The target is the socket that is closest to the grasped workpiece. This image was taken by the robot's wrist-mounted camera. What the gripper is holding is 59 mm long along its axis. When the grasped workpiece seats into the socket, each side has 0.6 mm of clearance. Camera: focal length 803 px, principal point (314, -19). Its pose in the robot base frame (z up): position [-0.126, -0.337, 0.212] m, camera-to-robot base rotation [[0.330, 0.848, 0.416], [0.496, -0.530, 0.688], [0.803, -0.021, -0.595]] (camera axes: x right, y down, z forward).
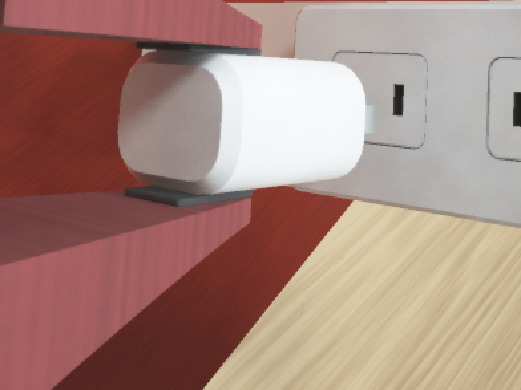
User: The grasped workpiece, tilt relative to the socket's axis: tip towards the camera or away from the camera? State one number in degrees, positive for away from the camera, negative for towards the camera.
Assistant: 0
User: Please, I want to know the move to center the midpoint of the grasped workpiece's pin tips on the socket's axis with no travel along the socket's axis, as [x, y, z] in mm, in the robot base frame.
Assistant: [-3.6, 2.9, 2.8]
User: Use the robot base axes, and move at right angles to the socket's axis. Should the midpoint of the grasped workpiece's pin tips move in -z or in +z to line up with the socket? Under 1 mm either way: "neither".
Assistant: +z
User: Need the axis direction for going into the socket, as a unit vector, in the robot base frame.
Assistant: [0.63, 0.78, 0.00]
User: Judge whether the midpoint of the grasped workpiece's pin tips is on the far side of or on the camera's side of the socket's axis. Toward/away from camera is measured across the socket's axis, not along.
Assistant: far side
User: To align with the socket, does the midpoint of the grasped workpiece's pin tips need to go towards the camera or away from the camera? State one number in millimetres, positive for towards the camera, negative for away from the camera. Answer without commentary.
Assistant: 3.2
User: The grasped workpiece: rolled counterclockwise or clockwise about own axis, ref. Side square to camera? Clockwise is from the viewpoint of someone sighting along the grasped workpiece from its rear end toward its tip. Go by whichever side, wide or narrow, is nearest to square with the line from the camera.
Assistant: clockwise
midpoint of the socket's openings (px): (375, 98)
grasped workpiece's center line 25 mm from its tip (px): (285, 117)
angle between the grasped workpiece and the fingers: 0°
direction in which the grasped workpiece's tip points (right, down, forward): [0.59, 0.12, 0.80]
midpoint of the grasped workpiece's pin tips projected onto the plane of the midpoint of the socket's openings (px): (365, 116)
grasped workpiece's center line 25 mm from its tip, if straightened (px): (285, 118)
